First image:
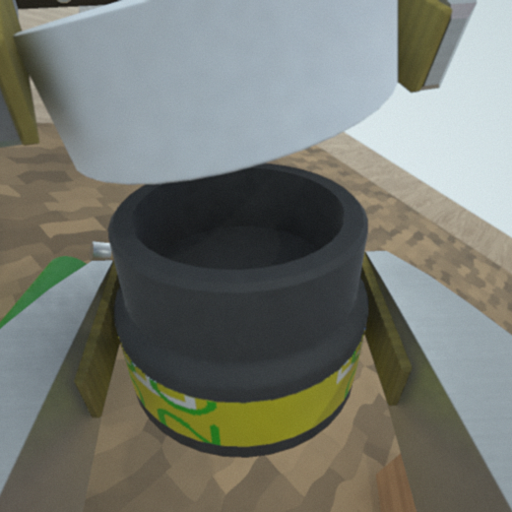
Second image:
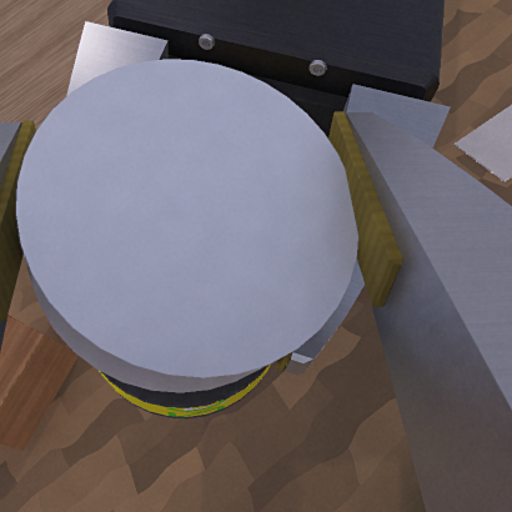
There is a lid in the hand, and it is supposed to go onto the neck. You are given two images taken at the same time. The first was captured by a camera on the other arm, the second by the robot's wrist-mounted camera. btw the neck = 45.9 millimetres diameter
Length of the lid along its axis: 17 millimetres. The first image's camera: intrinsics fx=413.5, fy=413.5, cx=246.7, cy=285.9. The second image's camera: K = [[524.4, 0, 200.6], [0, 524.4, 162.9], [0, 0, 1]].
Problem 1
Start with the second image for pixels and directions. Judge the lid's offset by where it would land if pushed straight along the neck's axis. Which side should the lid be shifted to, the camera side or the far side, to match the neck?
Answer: The far side, 3 mm.
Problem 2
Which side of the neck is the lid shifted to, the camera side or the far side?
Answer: The camera side, 3 mm.
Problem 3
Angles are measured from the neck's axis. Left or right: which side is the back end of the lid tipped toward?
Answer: Right
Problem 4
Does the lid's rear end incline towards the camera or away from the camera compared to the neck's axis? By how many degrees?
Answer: 4° towards
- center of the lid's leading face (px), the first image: [228, 109]
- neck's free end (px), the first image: [238, 208]
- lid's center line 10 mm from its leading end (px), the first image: [211, 40]
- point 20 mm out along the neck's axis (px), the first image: [233, 88]
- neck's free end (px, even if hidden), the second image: [181, 255]
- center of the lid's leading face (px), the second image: [178, 235]
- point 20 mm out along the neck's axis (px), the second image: [178, 209]
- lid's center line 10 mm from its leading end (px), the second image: [188, 212]
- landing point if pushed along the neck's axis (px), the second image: [180, 269]
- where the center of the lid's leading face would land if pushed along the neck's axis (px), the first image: [232, 201]
